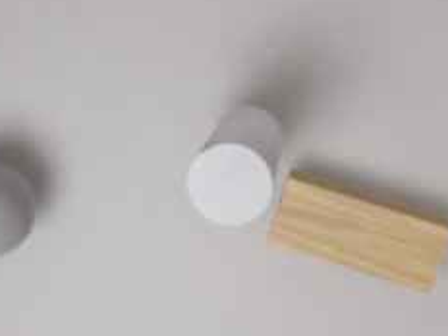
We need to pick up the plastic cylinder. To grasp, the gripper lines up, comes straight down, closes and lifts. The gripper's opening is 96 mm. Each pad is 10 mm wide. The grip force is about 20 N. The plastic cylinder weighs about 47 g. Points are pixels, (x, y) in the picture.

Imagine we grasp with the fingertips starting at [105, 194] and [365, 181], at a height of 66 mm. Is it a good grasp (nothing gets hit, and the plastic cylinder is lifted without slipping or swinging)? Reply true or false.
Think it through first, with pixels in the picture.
Way in: clear.
The fingers overlap it by 6 mm from their tips.
Width at the pads: 30 mm
Once gripped, the pads press on it head-on.
Weight: about 47 g
Center of mass: [240, 160], 3 mm horizontally from the middle of where it's gripped
The pads can hold that.
Answer: true
